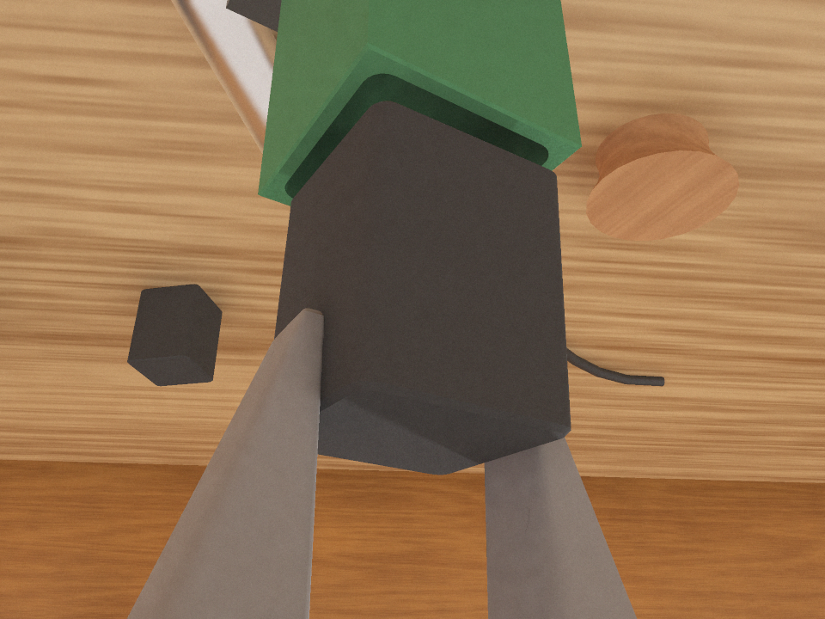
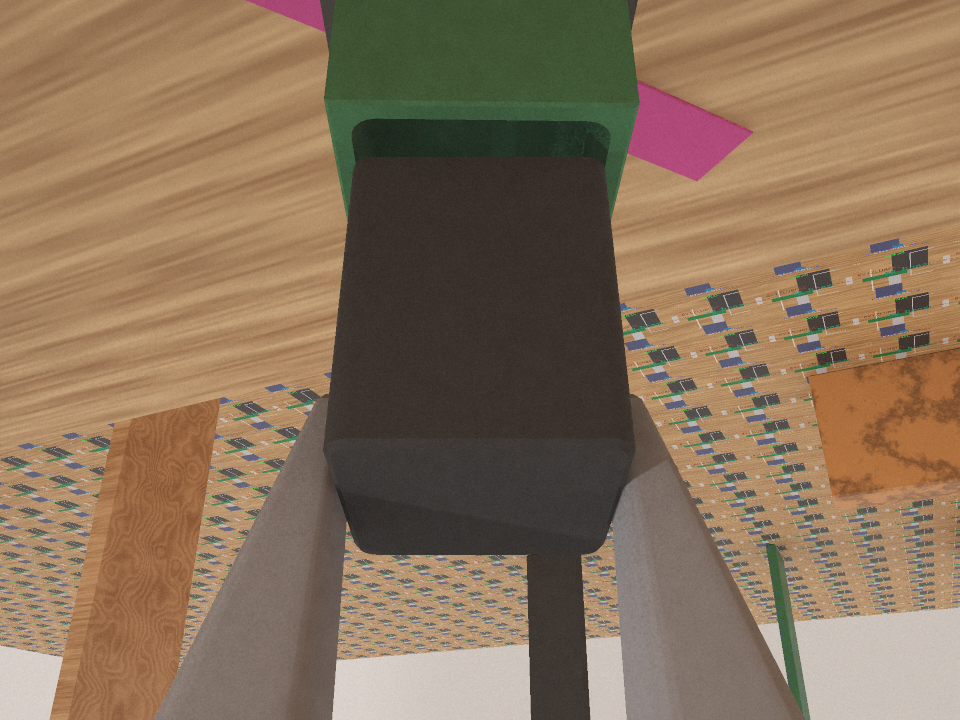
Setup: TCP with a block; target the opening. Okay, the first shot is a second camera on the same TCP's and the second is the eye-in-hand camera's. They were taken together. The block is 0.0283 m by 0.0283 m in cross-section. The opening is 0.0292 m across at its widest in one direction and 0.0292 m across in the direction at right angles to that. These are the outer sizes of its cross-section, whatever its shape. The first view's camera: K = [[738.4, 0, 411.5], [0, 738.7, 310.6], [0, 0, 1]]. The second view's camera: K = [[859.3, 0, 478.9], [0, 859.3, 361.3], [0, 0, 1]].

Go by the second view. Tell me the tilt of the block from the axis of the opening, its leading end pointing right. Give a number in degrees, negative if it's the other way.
0

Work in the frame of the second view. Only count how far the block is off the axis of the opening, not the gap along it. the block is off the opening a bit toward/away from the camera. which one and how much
away, 2 mm

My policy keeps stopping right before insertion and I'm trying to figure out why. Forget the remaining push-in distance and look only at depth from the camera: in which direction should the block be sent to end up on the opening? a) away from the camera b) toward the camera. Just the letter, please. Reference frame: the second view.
b

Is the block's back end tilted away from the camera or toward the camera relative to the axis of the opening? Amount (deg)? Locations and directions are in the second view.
Toward, 4°

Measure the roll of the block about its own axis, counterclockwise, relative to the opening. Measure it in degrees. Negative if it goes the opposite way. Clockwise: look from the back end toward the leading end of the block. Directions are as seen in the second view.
1
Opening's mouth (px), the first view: x=412, y=173
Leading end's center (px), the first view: x=419, y=188
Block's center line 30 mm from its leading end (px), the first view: x=411, y=391
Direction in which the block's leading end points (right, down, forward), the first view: [0.04, -0.90, 0.42]
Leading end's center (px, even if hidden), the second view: x=479, y=236
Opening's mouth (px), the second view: x=479, y=204
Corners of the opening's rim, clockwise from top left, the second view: x=348, y=118, x=614, y=121, x=582, y=271, x=372, y=269
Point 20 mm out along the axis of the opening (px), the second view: x=479, y=344
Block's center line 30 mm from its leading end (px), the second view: x=479, y=455
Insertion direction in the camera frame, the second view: [0.00, -0.88, 0.47]
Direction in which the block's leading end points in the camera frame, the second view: [0.00, -0.84, 0.54]
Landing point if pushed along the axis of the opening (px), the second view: x=479, y=212
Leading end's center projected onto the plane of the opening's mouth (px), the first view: x=419, y=167

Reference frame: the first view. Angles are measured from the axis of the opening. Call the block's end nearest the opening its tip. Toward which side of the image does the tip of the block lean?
Right

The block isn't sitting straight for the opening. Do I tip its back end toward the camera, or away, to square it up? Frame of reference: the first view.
Toward

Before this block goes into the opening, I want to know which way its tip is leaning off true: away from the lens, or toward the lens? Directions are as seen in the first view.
Toward the lens
